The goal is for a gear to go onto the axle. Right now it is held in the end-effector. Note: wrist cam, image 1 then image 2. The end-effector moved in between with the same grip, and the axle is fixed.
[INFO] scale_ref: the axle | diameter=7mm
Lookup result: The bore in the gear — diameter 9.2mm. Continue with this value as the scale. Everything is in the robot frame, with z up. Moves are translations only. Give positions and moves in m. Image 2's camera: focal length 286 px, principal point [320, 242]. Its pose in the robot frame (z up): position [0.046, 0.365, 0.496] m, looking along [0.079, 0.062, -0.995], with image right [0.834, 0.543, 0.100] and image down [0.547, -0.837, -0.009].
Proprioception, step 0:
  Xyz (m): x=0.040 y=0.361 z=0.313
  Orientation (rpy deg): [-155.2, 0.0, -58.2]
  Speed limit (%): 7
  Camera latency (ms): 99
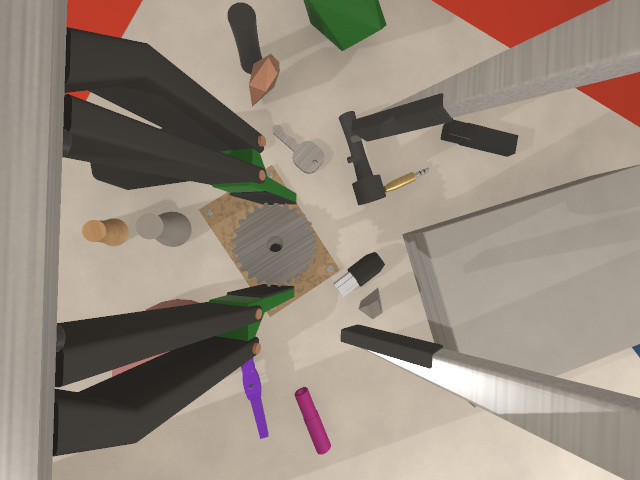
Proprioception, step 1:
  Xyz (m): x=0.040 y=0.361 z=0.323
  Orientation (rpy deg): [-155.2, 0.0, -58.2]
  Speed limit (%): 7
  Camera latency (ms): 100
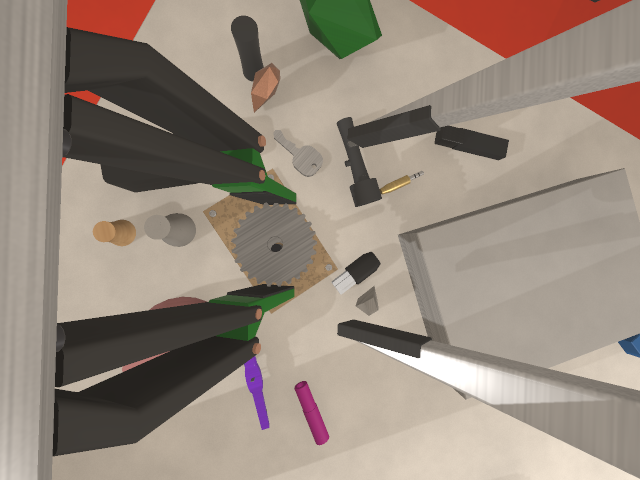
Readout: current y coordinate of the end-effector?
0.361 m
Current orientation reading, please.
[-155.2, 0.0, -58.2]
